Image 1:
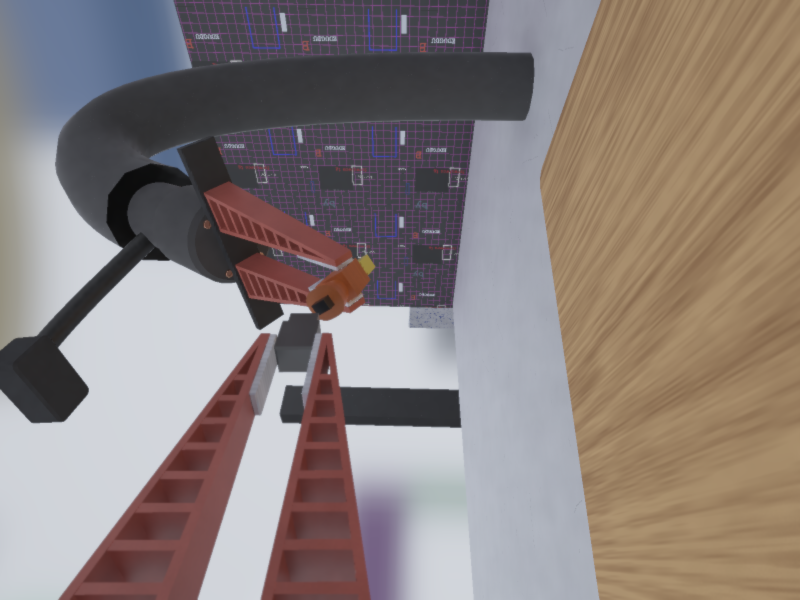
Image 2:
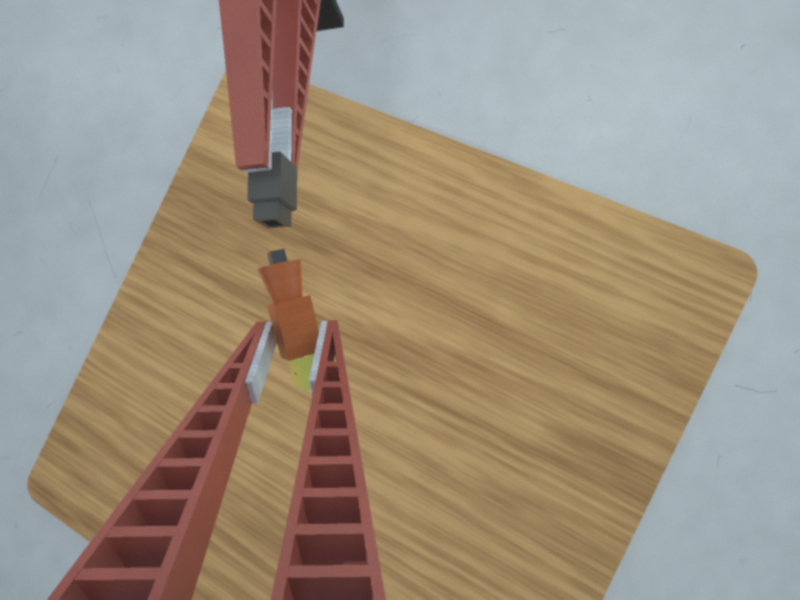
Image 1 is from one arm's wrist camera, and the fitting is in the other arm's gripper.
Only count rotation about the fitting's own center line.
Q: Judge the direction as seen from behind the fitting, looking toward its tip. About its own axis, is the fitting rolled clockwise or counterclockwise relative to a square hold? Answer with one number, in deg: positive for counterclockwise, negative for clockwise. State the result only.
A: -25
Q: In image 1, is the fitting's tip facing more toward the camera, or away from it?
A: toward
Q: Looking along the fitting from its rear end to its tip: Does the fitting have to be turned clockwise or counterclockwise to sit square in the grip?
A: counterclockwise
